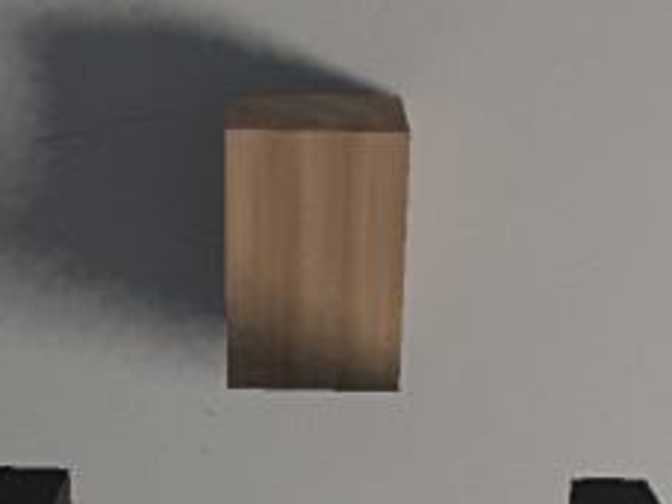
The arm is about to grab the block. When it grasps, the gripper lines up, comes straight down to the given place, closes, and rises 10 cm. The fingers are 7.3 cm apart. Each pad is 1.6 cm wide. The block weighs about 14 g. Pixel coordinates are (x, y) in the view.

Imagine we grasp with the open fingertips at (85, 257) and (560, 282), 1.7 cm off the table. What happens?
It's held firmly, and lifts cleanly.
